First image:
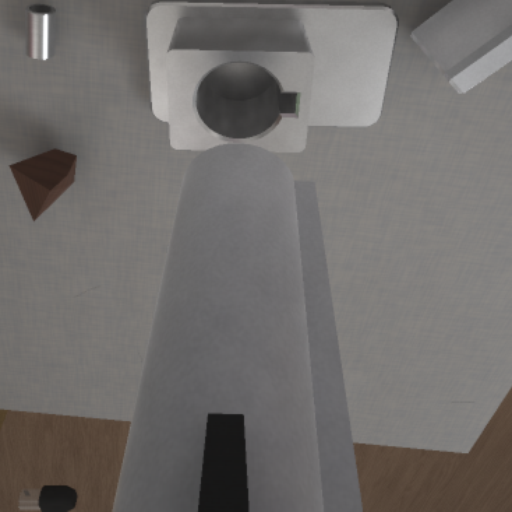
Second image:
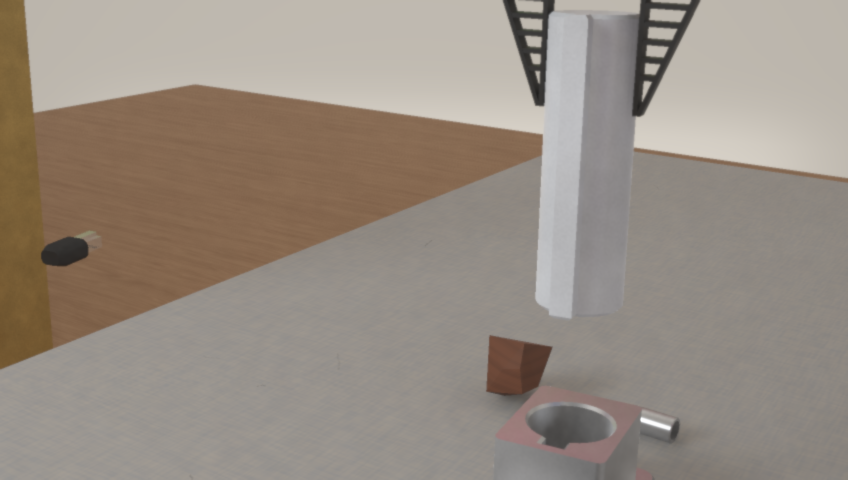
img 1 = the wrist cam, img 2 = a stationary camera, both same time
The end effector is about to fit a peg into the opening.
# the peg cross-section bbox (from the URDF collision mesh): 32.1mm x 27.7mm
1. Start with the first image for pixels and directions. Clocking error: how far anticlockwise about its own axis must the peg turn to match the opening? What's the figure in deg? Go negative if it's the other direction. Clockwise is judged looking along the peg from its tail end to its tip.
0
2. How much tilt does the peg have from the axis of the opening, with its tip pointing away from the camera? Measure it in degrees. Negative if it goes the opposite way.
-1
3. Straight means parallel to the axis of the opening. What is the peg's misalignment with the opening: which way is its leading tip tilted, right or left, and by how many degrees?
Right, 2 degrees
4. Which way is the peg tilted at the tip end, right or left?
Right
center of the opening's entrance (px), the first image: [238, 103]
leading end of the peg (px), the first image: [238, 186]
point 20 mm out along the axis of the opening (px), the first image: [238, 138]
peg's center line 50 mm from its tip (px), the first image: [226, 392]
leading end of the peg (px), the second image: [578, 304]
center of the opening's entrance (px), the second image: [570, 421]
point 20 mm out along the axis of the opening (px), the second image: [574, 365]
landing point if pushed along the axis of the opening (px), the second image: [570, 421]
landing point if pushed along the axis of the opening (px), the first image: [238, 104]
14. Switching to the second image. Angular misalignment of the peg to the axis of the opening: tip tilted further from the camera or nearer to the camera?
nearer
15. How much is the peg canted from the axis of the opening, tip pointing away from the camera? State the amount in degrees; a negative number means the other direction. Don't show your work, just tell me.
-2
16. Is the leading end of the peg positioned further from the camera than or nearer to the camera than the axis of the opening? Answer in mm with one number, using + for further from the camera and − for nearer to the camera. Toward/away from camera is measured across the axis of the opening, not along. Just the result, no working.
0
